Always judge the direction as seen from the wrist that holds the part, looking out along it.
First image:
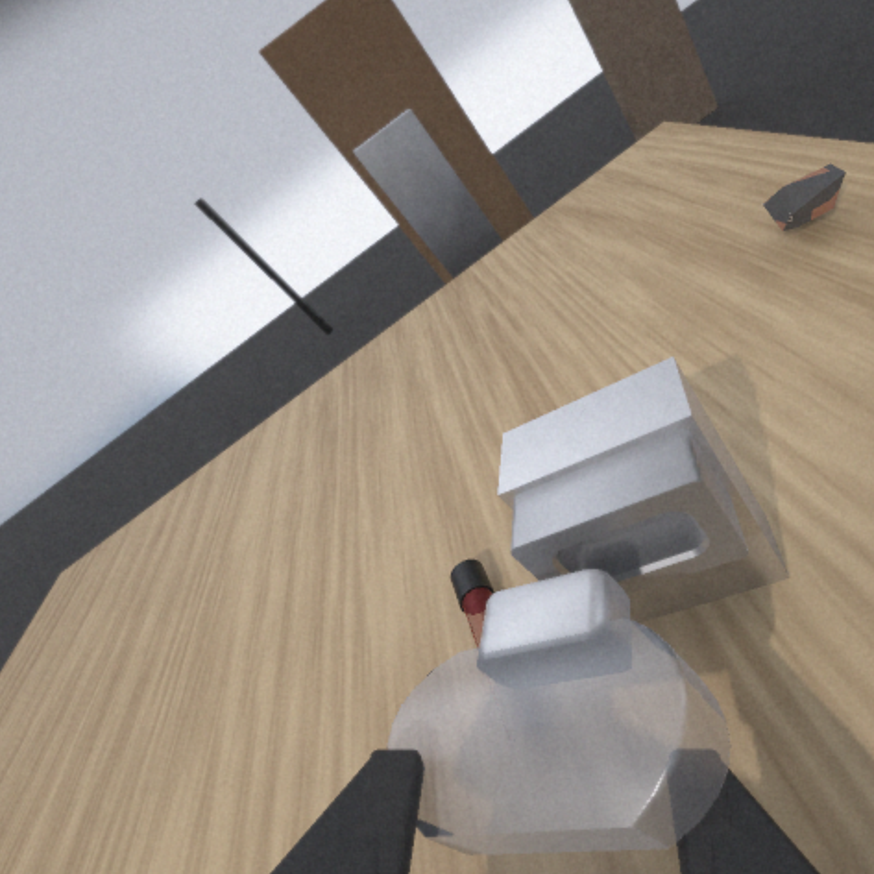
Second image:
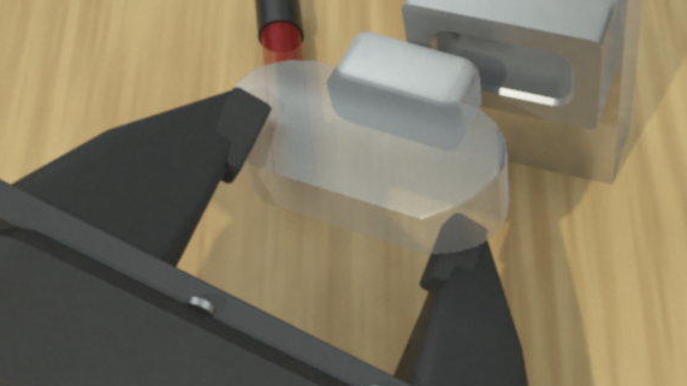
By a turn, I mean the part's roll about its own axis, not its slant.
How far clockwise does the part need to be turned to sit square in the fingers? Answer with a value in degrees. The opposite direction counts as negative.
31
